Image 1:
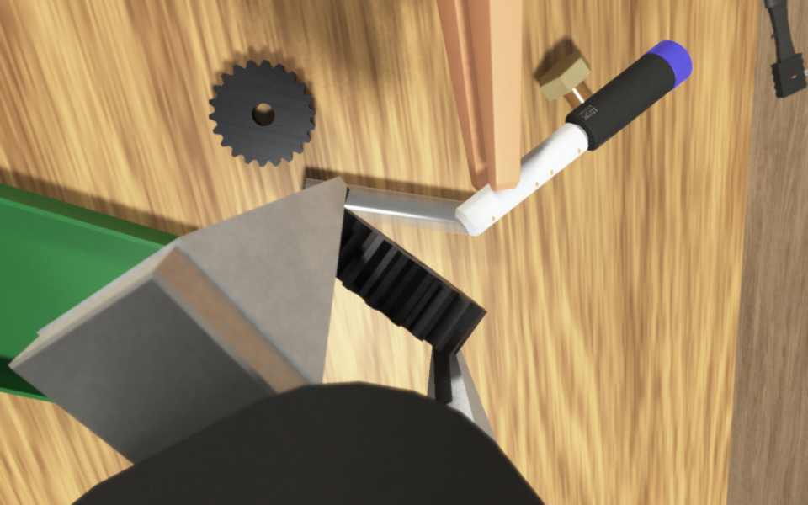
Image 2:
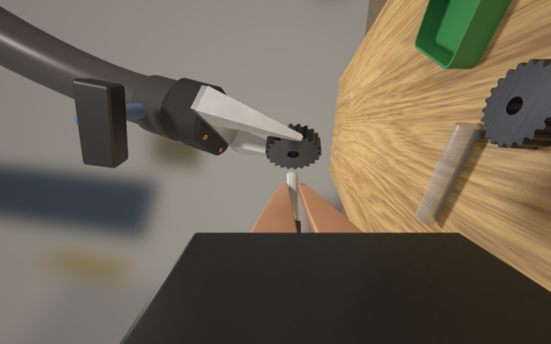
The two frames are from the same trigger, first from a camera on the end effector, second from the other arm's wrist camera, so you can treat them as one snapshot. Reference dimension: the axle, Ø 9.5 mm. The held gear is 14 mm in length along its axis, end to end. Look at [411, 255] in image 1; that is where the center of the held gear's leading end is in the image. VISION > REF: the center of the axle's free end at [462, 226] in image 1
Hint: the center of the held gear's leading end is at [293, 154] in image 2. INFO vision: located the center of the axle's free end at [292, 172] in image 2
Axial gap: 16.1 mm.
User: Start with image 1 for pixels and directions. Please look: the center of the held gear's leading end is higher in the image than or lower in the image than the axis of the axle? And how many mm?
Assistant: higher, 2.2 mm
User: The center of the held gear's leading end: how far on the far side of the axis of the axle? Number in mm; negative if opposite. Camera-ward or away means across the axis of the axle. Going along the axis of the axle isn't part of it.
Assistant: 0.4
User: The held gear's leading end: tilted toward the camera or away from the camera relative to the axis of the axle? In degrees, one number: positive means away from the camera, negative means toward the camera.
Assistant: -6.1
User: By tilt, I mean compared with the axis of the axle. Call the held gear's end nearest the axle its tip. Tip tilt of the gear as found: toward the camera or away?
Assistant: As found, the tip is tilted 6.1° toward the camera.
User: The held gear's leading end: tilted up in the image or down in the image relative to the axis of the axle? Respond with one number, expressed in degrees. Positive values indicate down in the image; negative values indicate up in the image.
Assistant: -15.8
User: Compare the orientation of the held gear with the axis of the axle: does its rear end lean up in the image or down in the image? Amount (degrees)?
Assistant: down, 15.8°
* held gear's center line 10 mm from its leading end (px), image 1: [389, 285]
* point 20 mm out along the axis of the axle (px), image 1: [404, 270]
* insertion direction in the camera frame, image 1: [0.79, -0.61, 0.09]
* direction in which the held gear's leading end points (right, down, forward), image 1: [0.59, -0.81, -0.01]
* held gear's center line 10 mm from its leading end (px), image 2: [293, 145]
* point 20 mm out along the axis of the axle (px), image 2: [291, 151]
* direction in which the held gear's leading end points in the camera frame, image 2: [-0.04, 0.85, -0.53]
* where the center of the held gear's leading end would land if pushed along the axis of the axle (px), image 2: [293, 171]
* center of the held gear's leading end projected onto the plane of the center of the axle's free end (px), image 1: [456, 219]
